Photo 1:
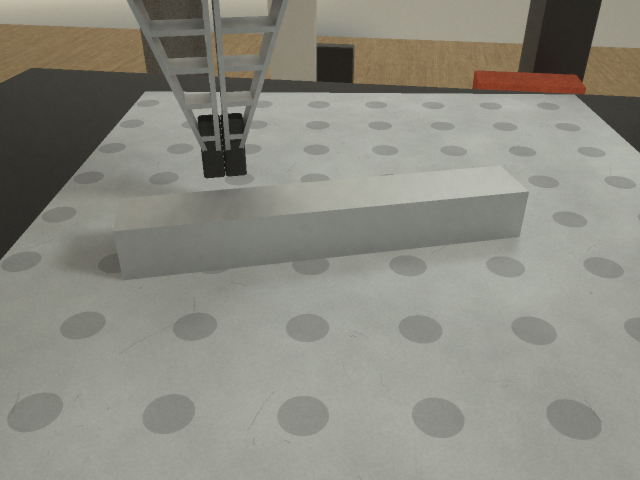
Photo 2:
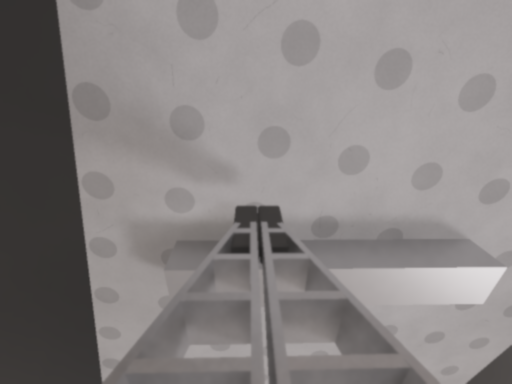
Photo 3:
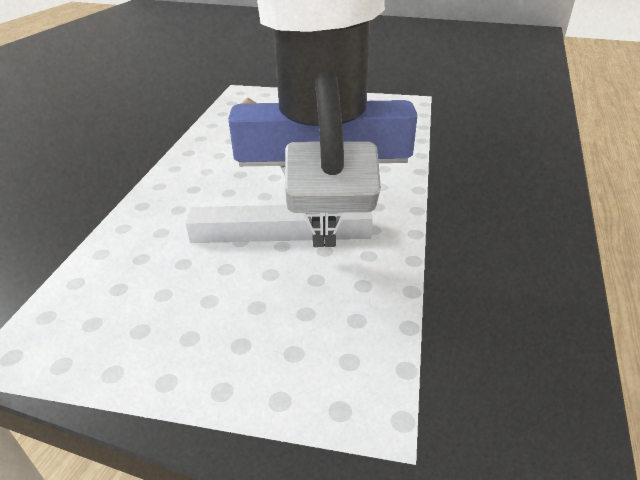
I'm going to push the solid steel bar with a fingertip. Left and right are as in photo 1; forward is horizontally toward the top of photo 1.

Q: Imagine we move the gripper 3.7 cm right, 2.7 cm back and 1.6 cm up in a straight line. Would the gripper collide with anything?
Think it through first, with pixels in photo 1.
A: Path of the gripper's tip: [225, 173] to [304, 165]
Height above the table: 1.6 cm to 3.3 cm
Nothing is in the way.
Answer: No.
